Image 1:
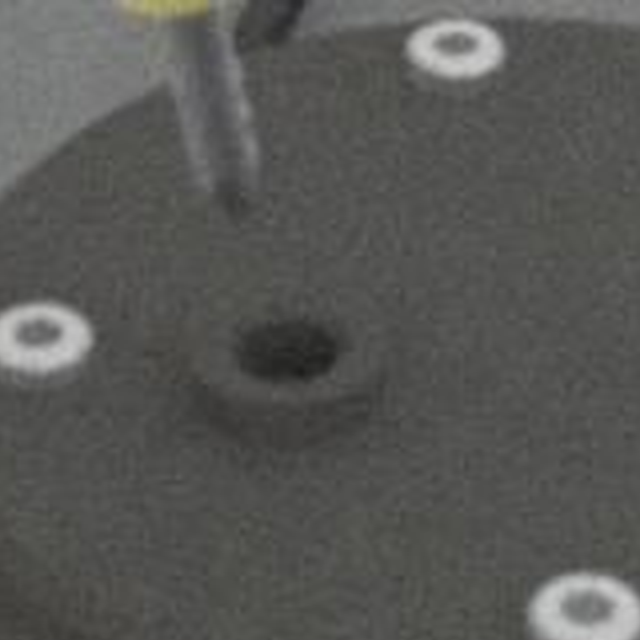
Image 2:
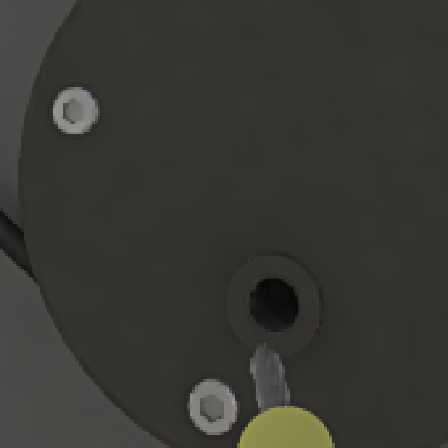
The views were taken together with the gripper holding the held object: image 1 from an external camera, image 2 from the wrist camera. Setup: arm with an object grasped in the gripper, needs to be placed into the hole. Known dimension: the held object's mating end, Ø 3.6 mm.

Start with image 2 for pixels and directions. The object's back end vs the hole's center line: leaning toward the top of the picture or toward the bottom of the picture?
down
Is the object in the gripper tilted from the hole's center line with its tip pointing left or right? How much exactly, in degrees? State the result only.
14.9 deg left
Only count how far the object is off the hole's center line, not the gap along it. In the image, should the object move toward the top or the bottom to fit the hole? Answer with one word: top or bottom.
top
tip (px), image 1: (240, 228)
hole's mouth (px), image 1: (287, 342)
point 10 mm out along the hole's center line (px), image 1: (282, 200)
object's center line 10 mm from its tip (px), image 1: (215, 119)
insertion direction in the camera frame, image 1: [0.00, 0.70, 0.72]
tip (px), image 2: (261, 343)
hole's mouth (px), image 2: (272, 305)
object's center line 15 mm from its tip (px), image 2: (275, 406)
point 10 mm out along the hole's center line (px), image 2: (259, 322)
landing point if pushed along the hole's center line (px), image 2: (273, 327)
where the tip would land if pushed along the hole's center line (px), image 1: (245, 352)
